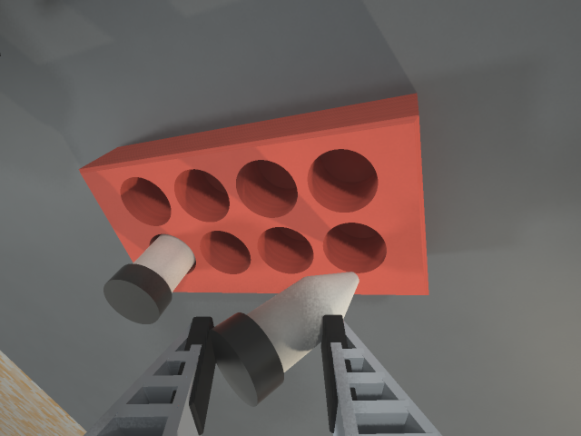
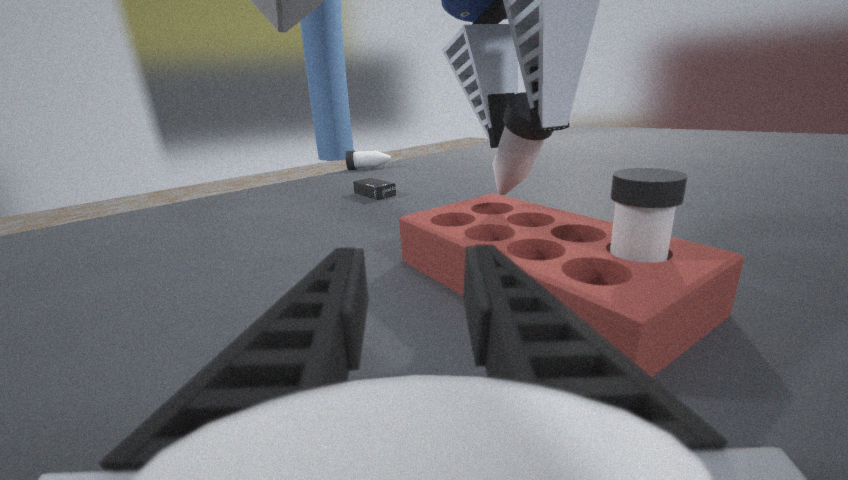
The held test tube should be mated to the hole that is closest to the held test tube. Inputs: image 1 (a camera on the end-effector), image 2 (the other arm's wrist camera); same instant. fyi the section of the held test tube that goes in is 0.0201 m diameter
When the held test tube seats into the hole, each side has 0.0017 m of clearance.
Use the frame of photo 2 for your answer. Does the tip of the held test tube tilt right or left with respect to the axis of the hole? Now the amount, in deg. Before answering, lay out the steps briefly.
Tip at (501, 192)
30 mm back along its center line: (518, 149)
If it were straight, that would be at (502, 137)
The difference has a component of 15.5 px right
At about 1.98 px/mm, that's 15.5 / 1.98 = 7.8 mm
Its back end leans asin(7.8 / 30) = 15° that way, so its tip points left
Answer: Left, 15°

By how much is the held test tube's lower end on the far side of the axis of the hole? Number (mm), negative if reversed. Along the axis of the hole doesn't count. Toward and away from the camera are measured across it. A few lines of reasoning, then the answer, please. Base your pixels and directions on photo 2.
Photo 2: tip at (501, 192), hole at (492, 208)
Photo 1: tip at (353, 277), hole at (353, 249)
Let g be the gap along the axis, d the offset away from photo 2's camera, and s the offset to the right in photo 2
s ≈ 5.3 mm
In photo 2 it looks 8.9 mm out along the axis: 0.96 g + 0.29 d = 8.9
In photo 1 it looks 1.9 mm across the axis (right is positive): 0.89 d - 0.45 s = 1.9
Solving: g = 7.8 mm, d = 4.8 mm
Answer: 4.8

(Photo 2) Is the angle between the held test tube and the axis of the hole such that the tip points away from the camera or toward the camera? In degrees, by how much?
Away, 29°
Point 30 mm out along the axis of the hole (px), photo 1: (342, 308)
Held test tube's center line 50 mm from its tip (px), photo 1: (242, 359)
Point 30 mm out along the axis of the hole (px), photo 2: (492, 153)
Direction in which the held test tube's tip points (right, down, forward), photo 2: [-0.13, 0.62, 0.77]
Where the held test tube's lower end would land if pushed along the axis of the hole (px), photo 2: (501, 205)
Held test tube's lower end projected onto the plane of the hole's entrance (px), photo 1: (356, 264)
